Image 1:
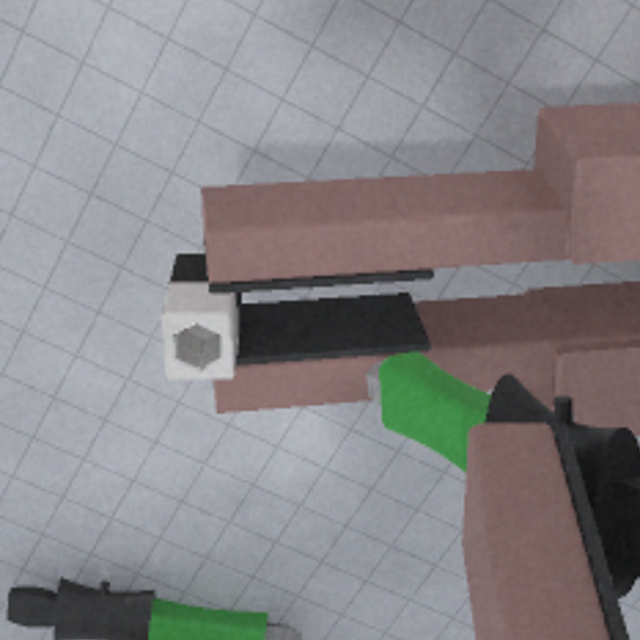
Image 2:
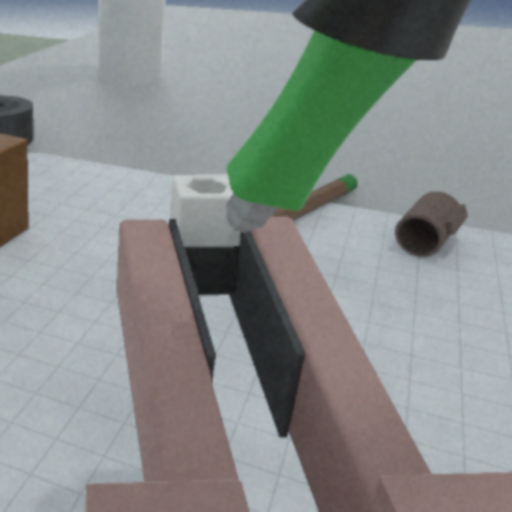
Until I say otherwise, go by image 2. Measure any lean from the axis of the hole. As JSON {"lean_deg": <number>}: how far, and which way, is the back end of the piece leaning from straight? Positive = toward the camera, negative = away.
{"lean_deg": 21}

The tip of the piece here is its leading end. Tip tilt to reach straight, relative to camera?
21° toward the camera.

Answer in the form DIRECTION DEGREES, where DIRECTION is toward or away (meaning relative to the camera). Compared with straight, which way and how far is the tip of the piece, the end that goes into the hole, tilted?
away 21

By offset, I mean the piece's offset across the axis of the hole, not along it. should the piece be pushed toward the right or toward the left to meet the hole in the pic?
toward the left

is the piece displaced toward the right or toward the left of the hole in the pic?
toward the right

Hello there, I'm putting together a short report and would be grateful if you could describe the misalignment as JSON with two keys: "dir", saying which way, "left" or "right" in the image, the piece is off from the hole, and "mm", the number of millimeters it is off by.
{"dir": "right", "mm": 6.2}

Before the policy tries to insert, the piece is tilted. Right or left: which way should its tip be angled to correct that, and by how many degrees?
Right, 20 degrees

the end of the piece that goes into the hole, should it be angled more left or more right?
right

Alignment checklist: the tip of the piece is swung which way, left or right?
left

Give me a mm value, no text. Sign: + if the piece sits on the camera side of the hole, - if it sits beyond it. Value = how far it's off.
29.8

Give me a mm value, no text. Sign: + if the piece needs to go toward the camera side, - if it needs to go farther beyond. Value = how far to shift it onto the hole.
-29.8

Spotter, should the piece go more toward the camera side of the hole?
No
